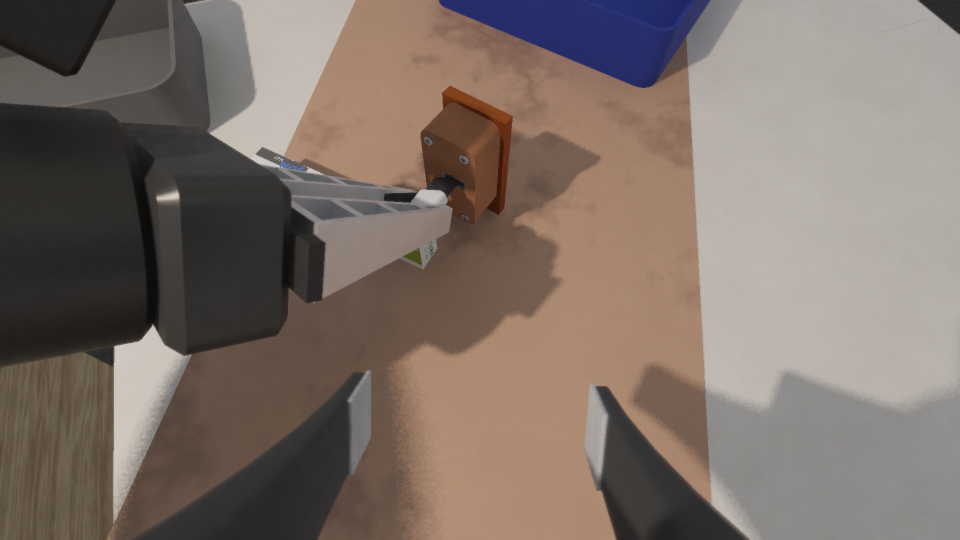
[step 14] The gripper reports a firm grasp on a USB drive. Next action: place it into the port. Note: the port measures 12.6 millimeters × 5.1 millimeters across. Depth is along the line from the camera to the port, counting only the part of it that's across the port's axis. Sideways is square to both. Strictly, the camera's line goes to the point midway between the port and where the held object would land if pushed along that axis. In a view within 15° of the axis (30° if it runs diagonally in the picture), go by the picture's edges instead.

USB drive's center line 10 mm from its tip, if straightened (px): (434,194)
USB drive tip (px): (445,180)
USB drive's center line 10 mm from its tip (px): (436,193)
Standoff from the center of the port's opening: 2 mm
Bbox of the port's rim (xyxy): [443, 172, 464, 189]

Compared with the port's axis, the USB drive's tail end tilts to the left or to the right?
Right
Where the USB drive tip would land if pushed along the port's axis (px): (448,177)

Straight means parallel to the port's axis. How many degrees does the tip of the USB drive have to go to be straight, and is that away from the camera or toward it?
10°, toward the camera

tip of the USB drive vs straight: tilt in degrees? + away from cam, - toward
+10°
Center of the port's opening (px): (453,181)
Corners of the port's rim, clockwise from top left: (443,172), (464,183), (464,189), (443,178)

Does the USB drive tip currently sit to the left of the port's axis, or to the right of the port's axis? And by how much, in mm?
3 mm left

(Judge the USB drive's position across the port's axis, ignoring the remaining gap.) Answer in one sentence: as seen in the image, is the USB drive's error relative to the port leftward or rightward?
Its error is leftward.

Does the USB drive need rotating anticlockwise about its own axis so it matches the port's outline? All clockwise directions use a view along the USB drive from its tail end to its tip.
No
